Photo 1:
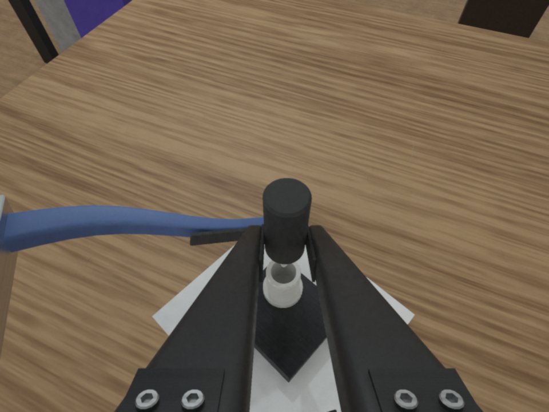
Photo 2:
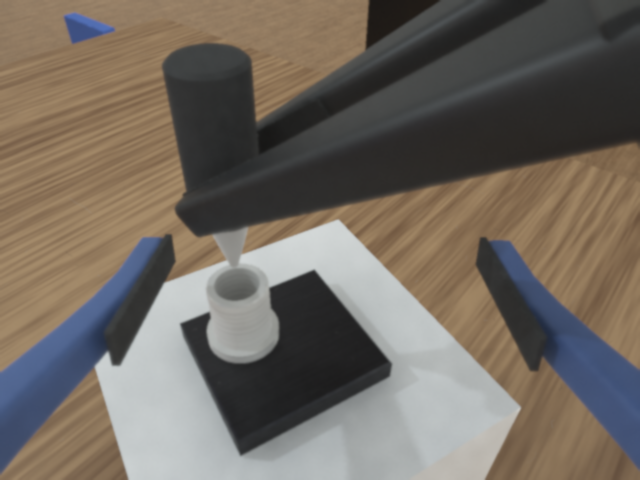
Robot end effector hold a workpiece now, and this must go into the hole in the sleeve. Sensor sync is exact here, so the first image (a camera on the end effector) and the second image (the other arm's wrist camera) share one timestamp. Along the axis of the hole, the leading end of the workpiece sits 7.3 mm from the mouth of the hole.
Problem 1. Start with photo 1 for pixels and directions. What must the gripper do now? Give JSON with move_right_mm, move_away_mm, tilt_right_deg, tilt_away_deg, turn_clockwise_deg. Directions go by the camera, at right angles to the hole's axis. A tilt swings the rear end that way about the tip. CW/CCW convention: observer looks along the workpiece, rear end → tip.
{"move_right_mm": 0.0, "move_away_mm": 0.0, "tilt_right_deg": 0, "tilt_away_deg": 0, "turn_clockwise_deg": 0}
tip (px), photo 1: (283, 264)
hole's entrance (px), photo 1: (283, 271)
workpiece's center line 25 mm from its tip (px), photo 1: (285, 238)
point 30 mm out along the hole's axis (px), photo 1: (285, 240)
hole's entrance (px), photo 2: (237, 283)
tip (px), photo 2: (234, 264)
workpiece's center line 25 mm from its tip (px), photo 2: (223, 185)
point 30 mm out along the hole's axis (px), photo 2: (224, 193)
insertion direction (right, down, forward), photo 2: [-0.01, 0.75, 0.66]
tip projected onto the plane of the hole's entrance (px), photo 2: (236, 283)
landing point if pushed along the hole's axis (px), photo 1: (283, 271)
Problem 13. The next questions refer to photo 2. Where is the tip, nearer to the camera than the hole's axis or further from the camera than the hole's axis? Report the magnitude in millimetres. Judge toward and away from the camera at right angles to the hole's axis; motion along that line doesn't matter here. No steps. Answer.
0.0 mm
